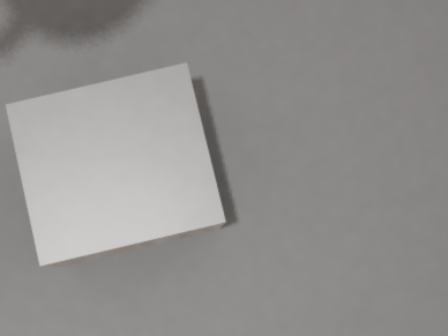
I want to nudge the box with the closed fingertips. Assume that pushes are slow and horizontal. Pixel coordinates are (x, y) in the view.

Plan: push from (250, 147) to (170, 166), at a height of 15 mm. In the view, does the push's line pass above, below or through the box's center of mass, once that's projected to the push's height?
Through it

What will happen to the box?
It slides along with almost no turn.
